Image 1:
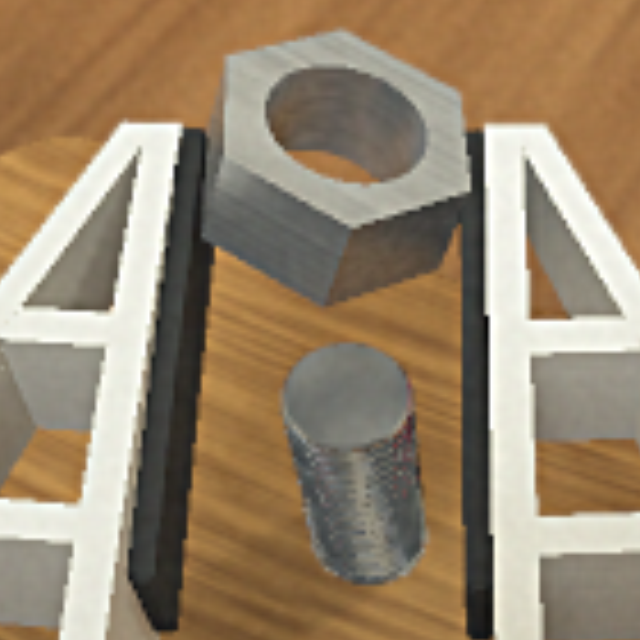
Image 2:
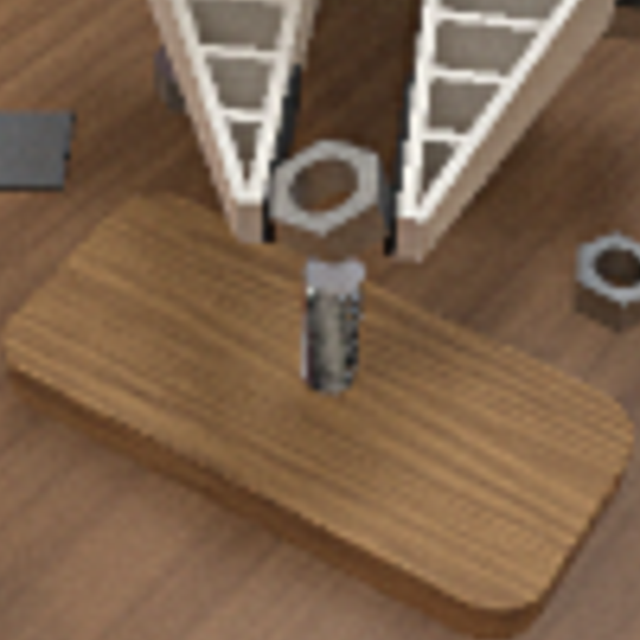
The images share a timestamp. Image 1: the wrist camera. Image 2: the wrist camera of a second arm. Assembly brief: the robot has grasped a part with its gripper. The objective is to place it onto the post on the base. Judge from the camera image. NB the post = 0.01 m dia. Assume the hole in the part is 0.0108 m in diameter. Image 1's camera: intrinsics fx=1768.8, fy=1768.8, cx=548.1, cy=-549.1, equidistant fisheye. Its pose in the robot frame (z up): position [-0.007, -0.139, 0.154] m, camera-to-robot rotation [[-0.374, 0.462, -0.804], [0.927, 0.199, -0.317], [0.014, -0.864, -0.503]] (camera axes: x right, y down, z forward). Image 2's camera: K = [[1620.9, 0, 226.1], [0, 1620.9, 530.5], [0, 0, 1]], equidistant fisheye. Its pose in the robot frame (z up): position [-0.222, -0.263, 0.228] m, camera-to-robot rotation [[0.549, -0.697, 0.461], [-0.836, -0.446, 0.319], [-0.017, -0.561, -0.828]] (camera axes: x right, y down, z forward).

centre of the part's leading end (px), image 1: (318, 207)
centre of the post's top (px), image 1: (346, 394)
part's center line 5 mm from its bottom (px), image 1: (334, 158)
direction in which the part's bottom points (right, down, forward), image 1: [-0.29, 0.89, 0.35]
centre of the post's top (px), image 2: (333, 271)
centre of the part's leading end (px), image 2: (338, 220)
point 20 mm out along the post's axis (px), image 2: (337, 182)
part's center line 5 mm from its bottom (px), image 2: (330, 199)
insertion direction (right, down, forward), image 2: [0.02, 0.56, 0.83]
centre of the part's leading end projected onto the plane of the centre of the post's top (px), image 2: (335, 295)
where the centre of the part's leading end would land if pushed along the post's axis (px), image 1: (337, 334)
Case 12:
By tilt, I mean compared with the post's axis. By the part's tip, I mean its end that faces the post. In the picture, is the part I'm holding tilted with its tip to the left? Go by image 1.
Yes
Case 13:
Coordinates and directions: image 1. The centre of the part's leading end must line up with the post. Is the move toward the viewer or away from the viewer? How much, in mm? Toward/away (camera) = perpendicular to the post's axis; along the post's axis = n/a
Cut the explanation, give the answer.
toward, 5.3 mm
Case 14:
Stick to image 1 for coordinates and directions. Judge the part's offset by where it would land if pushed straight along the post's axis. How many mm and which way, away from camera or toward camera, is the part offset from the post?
5.3 mm away from the camera.
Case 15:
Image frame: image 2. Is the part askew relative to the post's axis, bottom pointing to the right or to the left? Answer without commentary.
right
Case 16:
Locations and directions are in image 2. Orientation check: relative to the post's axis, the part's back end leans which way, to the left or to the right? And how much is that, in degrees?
left, 17°
